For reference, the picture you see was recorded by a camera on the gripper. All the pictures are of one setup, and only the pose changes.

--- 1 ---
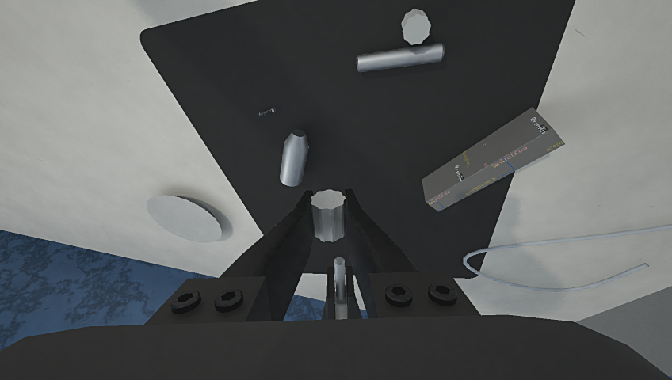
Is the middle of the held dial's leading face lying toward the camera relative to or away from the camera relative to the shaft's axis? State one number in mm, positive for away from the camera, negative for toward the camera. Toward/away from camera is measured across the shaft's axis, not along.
0.4
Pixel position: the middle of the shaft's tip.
(339, 259)

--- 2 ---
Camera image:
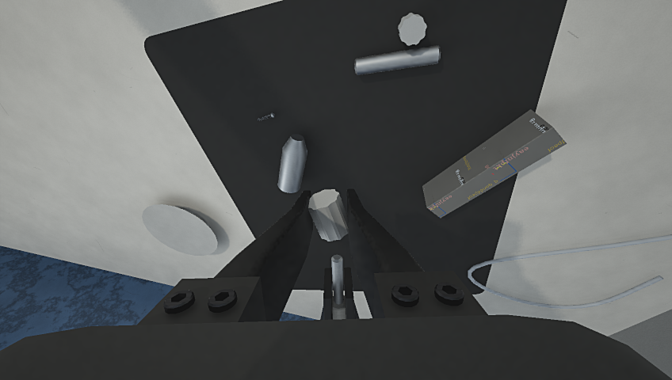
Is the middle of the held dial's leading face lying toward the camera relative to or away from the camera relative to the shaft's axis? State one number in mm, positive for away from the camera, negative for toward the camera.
3.7
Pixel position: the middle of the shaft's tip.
(336, 257)

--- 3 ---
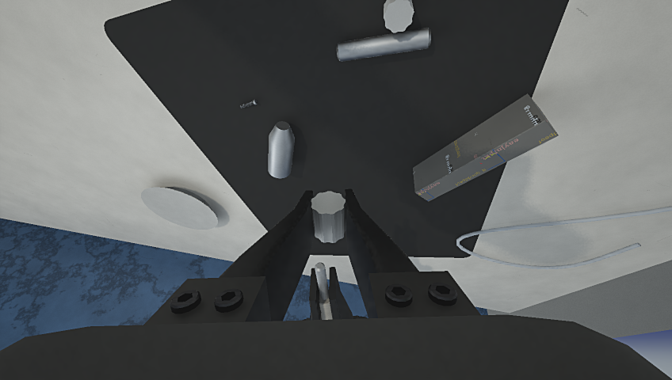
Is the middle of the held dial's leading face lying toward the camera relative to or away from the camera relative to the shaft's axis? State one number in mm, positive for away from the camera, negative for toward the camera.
3.4
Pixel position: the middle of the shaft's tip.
(319, 265)

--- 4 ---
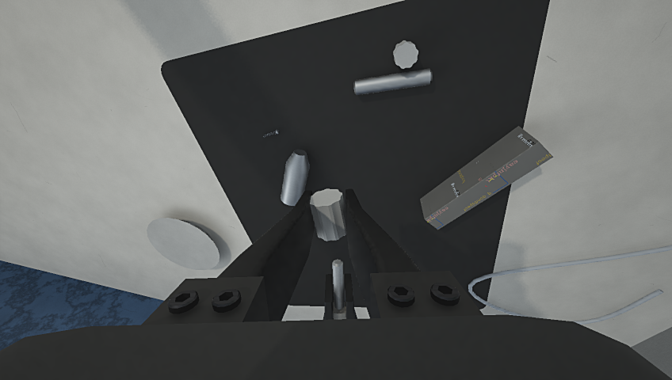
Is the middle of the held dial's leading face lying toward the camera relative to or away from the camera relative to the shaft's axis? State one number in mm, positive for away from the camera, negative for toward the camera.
-2.7
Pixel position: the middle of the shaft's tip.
(337, 261)

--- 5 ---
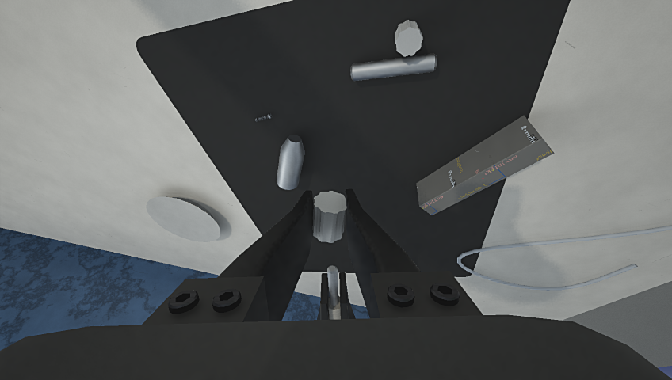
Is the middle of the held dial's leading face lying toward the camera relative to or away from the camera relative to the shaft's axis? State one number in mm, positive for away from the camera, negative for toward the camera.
0.4
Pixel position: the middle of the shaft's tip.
(332, 268)

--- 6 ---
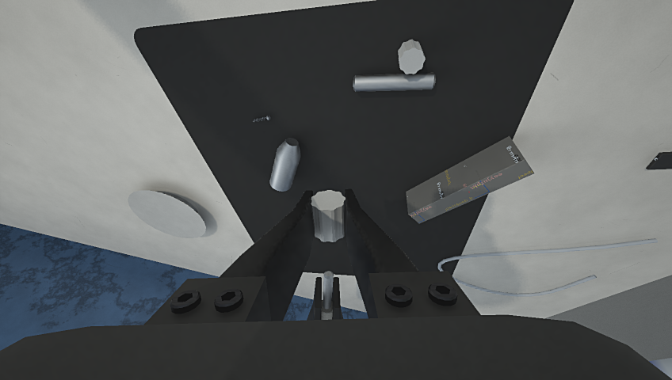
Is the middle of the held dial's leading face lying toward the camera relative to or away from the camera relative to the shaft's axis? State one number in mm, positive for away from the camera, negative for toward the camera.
-1.7
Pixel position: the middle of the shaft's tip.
(328, 273)

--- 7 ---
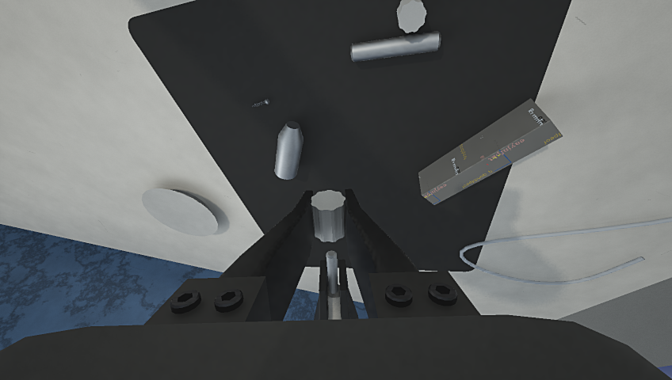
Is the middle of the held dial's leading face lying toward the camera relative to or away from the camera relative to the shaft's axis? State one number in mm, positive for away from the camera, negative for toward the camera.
0.0
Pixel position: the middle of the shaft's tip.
(331, 253)

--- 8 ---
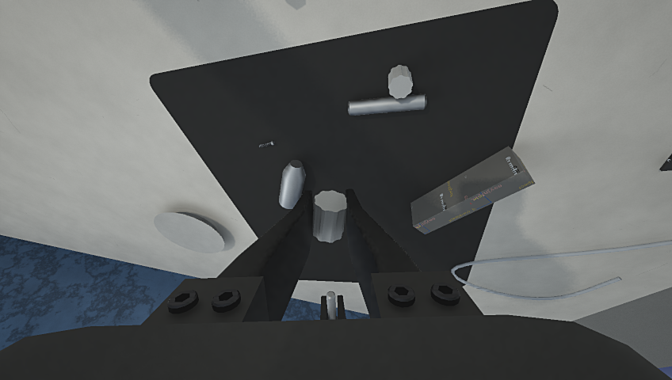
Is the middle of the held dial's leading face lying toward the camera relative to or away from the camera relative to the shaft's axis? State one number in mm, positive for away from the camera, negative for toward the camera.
-1.1
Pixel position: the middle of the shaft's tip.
(330, 294)
